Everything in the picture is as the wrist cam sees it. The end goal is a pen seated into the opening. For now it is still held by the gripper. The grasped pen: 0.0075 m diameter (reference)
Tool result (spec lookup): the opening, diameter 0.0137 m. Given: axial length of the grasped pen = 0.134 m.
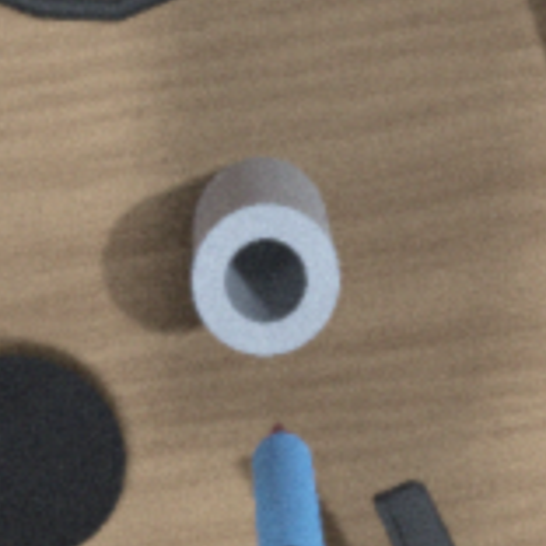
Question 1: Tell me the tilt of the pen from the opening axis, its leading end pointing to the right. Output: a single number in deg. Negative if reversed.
0
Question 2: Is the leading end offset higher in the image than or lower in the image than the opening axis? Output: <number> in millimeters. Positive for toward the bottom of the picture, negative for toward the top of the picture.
2.3
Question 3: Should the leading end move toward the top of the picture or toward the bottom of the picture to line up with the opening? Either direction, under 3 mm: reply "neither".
neither
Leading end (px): [278, 424]
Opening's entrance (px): [265, 281]
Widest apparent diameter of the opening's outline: 85 px
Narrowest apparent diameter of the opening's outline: 83 px
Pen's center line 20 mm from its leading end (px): [282, 473]
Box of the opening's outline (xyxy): [224, 238, 307, 323]
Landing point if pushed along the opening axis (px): [265, 295]
